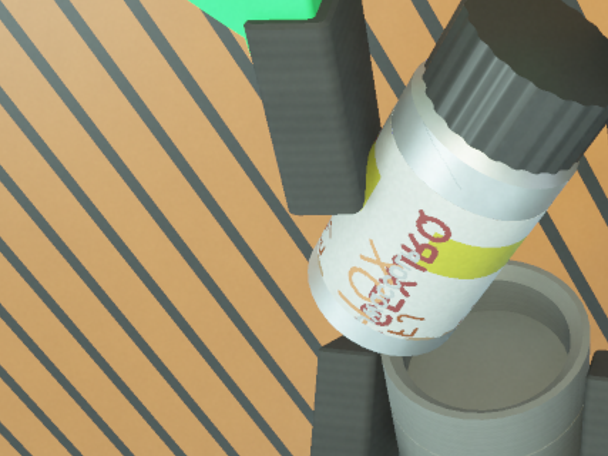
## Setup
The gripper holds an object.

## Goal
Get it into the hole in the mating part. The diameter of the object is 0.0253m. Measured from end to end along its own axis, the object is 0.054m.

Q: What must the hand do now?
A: Swing the object's back end 29 degrees left and 8 degrees farther from the camera, pivoting on its leading end. Move the object 15.6 mm right and 4.1 mm closer to the camera. Then push it straight in.
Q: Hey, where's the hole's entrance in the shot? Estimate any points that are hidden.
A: (485, 331)
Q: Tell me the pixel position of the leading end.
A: (381, 294)
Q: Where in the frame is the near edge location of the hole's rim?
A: (498, 400)
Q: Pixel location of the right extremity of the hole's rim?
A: (568, 318)
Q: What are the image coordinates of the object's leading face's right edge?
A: (442, 304)
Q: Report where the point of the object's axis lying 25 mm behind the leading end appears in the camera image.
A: (450, 190)
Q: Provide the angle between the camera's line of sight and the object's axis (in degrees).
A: 44
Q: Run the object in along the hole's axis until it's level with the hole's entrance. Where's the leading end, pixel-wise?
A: (387, 328)
